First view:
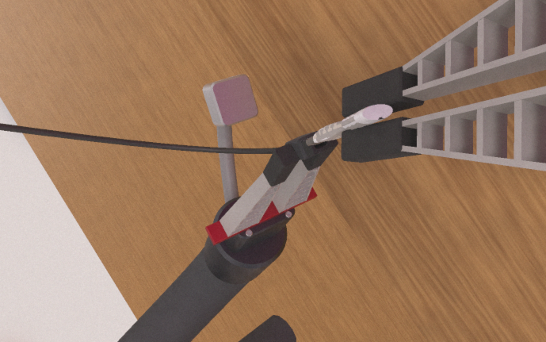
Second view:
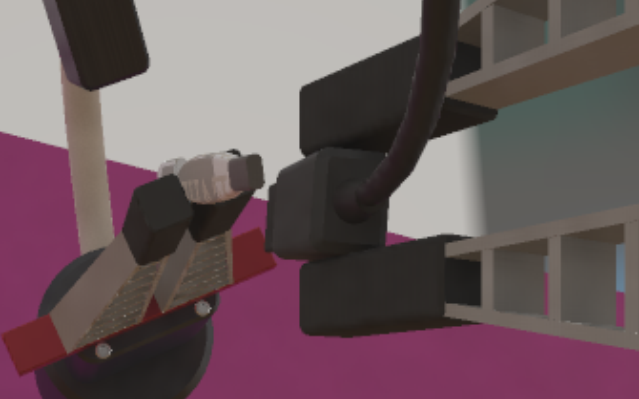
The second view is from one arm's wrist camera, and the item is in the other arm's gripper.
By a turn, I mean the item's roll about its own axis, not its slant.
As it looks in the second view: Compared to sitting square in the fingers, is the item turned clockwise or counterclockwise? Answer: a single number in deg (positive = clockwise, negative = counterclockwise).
+12
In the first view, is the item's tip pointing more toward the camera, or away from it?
Away
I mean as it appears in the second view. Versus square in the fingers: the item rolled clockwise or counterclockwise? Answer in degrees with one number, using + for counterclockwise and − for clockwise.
-12
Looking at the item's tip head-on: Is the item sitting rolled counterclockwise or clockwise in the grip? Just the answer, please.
Clockwise
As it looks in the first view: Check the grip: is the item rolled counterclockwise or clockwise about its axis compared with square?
Counterclockwise
